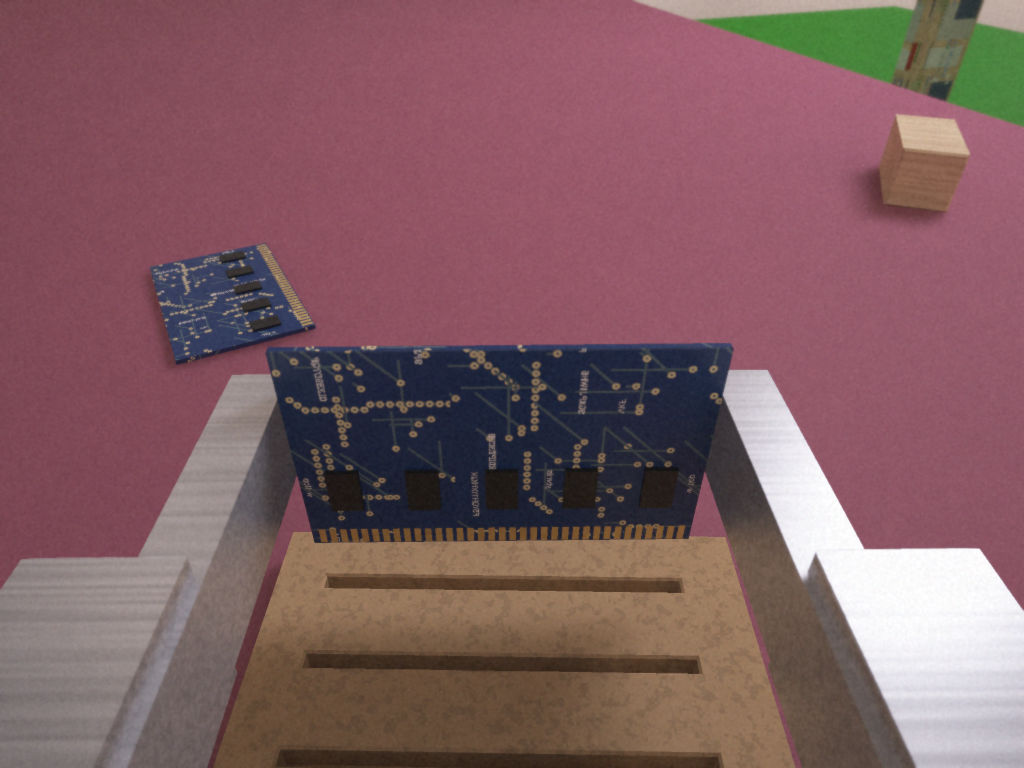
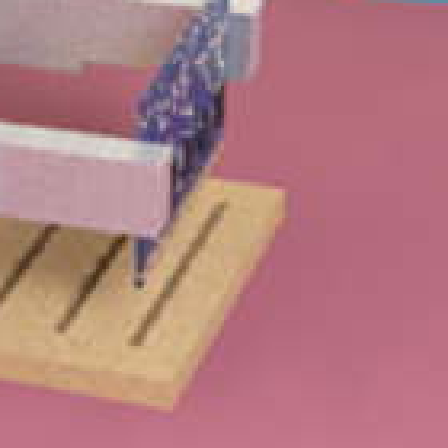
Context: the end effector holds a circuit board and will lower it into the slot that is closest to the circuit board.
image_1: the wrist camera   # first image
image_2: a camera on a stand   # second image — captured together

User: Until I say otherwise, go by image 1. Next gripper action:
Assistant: It's lined up and straight, so slide it straight in.
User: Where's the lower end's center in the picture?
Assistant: (501, 538)
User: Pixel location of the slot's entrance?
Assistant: (502, 583)
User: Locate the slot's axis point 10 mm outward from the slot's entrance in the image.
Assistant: (501, 551)
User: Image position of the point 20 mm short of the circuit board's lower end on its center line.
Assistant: (501, 462)
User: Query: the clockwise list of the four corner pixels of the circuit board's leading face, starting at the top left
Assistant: (324, 537), (679, 533), (680, 539), (322, 543)
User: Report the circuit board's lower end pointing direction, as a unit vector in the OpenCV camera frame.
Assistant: [0.00, 0.79, 0.61]
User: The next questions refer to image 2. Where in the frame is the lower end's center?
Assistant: (181, 215)
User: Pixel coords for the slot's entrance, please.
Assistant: (180, 268)
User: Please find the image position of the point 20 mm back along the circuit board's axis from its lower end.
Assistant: (184, 135)
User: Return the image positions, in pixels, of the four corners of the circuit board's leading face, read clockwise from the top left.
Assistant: (215, 150), (222, 151), (143, 286), (136, 285)
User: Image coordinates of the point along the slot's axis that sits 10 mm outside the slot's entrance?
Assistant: (181, 230)
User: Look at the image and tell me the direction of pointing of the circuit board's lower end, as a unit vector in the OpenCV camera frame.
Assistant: [0.00, 0.81, 0.59]
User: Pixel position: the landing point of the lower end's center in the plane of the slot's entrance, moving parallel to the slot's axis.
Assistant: (179, 268)
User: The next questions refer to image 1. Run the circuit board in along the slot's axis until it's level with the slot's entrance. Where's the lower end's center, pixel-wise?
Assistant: (502, 583)
